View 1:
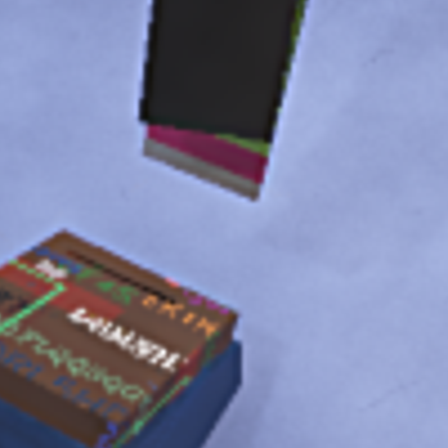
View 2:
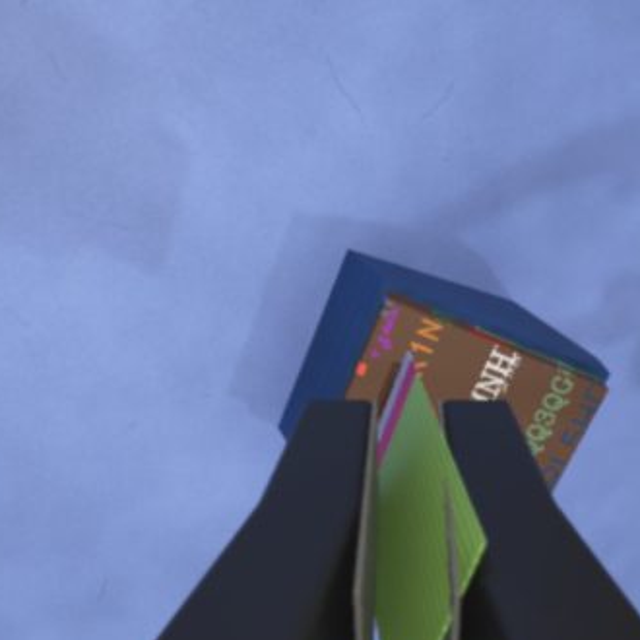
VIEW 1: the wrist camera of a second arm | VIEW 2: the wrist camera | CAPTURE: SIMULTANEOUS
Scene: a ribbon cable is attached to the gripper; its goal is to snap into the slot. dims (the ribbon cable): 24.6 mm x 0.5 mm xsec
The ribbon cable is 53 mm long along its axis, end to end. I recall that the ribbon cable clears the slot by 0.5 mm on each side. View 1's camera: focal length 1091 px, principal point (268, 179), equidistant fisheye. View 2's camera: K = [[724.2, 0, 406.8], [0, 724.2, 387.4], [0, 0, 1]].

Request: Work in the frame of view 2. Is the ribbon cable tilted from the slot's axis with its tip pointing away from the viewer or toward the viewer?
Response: toward
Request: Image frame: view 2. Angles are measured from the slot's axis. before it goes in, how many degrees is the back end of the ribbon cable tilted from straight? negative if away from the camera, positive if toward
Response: -2°
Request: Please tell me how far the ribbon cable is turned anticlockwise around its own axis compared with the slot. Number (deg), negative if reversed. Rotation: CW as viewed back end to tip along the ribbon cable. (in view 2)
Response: 3
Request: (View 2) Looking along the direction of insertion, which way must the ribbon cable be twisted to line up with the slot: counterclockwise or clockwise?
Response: clockwise
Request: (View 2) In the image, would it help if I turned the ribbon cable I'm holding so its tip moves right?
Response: Yes
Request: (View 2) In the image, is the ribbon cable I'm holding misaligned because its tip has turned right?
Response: No
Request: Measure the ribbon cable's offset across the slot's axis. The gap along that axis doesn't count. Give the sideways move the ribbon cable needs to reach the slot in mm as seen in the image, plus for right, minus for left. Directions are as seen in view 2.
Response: -2 mm
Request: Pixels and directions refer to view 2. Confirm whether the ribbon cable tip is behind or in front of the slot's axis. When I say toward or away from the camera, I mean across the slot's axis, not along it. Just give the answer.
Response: in front
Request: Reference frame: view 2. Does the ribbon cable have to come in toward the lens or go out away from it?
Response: out
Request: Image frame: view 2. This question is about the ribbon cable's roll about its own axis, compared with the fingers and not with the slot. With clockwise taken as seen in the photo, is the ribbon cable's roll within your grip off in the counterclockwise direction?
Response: No
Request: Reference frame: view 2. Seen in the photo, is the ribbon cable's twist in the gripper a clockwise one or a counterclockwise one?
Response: It's a clockwise twist.
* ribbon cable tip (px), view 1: (199, 178)
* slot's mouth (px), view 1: (119, 275)
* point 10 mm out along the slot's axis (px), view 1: (129, 232)
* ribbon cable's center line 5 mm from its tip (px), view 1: (203, 155)
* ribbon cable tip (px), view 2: (382, 419)
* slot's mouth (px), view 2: (374, 419)
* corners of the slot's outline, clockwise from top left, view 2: (395, 362), (402, 365), (354, 473), (347, 470)
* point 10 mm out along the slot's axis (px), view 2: (372, 438)
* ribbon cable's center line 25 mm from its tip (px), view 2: (401, 497)
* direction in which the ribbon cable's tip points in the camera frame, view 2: [-0.13, -0.37, 0.92]
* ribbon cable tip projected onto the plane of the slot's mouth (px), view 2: (386, 369)
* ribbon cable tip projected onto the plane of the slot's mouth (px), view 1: (169, 294)
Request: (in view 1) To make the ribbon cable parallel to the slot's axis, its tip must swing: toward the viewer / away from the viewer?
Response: toward
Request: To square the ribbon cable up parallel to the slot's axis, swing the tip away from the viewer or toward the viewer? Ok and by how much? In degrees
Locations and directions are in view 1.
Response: toward, 7°
